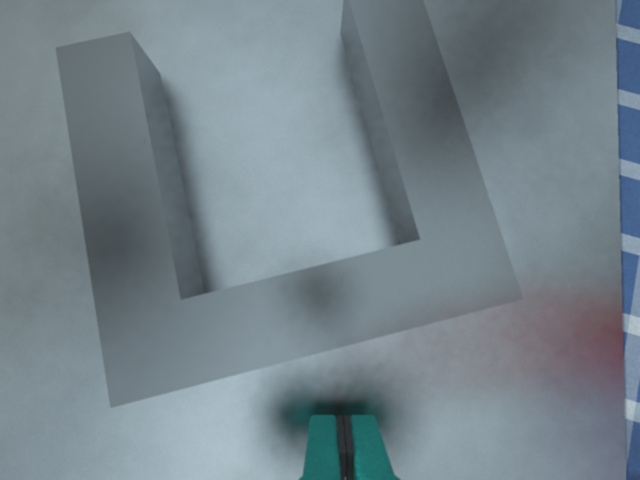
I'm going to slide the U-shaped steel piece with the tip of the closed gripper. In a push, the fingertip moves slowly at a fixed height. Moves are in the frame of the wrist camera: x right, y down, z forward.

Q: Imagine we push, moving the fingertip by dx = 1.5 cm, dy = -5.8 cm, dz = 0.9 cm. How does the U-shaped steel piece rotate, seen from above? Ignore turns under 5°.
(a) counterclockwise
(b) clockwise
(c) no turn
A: a

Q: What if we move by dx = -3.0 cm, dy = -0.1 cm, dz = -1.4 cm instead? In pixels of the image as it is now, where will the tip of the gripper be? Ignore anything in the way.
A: (258, 450)

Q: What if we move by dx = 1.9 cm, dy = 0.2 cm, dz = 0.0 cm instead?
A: (391, 433)

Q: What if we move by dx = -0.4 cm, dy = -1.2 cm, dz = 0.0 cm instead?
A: (331, 397)
